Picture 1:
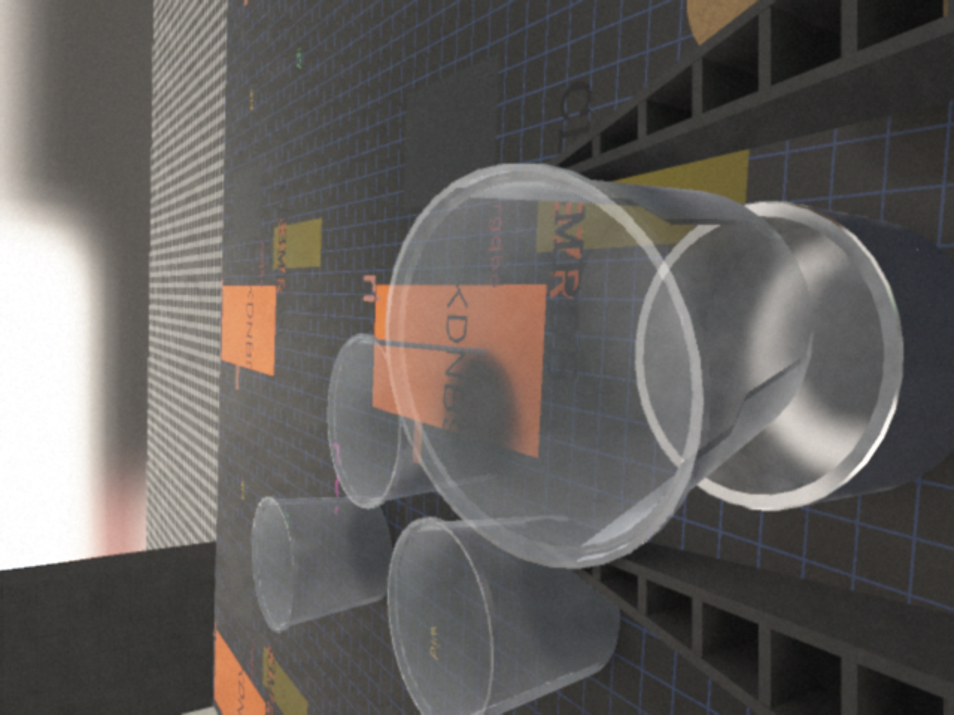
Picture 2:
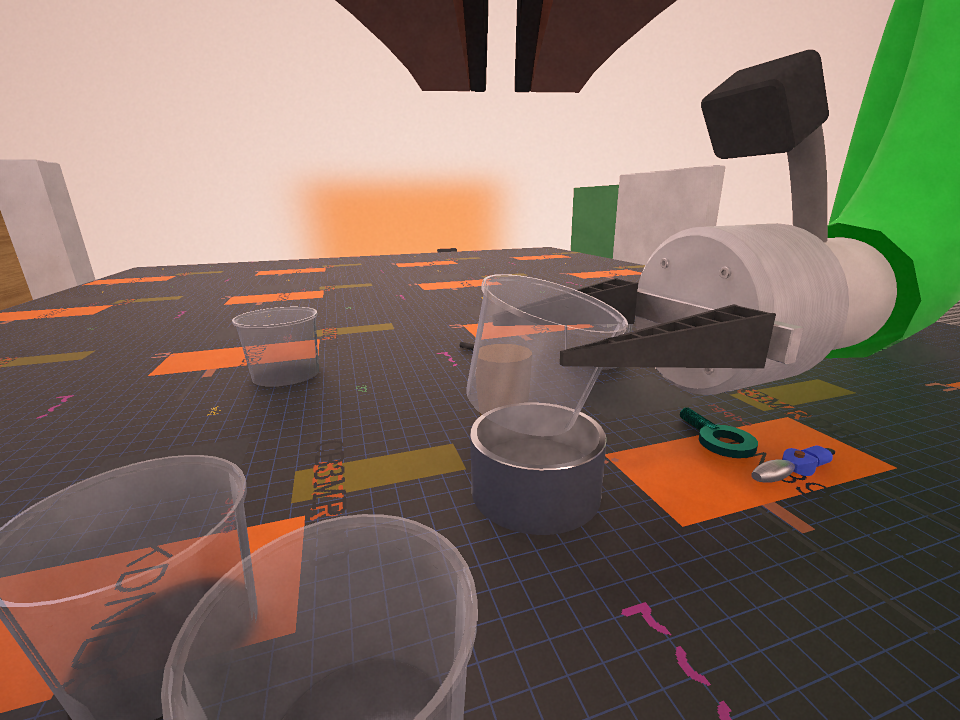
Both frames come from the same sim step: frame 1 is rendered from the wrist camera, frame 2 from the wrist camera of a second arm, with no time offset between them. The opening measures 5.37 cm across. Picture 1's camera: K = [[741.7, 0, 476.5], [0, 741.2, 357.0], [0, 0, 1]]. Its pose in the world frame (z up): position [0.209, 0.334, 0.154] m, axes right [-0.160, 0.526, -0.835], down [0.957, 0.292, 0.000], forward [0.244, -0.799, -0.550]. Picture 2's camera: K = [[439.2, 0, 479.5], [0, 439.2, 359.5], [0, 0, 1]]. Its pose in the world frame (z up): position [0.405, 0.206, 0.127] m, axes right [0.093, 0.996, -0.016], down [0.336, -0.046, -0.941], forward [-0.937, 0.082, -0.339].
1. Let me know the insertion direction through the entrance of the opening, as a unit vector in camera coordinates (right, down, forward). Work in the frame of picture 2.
[0.02, 0.94, 0.34]

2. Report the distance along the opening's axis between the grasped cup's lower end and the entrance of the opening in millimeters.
13 mm

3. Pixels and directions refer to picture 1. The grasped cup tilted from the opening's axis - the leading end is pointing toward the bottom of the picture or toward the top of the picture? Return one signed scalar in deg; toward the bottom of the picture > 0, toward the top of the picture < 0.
-10

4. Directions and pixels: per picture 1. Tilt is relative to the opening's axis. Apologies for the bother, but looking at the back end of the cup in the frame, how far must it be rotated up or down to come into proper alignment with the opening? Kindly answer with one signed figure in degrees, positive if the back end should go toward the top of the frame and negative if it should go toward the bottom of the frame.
+10°

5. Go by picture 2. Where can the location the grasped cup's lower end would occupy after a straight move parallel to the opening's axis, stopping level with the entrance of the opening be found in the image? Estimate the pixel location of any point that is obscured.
(520, 426)

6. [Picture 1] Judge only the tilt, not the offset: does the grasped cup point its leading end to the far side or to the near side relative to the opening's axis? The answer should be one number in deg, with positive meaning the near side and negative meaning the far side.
-12

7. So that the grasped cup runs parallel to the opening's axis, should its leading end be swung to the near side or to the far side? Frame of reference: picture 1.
Near side

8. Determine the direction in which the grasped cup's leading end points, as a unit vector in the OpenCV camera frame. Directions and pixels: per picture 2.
[-0.24, 0.88, 0.42]

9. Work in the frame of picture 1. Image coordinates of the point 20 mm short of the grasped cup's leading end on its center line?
(622, 340)

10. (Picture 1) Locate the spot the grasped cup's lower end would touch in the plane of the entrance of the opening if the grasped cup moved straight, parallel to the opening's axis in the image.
(723, 324)

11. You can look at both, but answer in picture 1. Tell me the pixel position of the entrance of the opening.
(745, 355)

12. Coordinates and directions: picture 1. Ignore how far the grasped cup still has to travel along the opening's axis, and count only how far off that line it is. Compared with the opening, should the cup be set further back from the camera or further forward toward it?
Further forward

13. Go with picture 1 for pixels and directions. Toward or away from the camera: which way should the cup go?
Toward the camera

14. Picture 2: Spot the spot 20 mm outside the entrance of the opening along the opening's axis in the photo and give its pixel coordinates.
(538, 389)

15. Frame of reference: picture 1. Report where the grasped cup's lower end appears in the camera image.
(680, 322)

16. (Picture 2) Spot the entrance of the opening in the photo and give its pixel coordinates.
(537, 430)

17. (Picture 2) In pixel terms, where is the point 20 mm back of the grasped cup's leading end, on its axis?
(533, 362)

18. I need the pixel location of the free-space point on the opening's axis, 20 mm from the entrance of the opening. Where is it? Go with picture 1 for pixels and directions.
(674, 355)

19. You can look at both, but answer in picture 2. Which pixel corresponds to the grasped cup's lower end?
(520, 401)

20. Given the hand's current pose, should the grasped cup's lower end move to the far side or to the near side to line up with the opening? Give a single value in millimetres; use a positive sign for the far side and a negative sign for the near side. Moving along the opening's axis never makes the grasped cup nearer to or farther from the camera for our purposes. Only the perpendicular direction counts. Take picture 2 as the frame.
-3
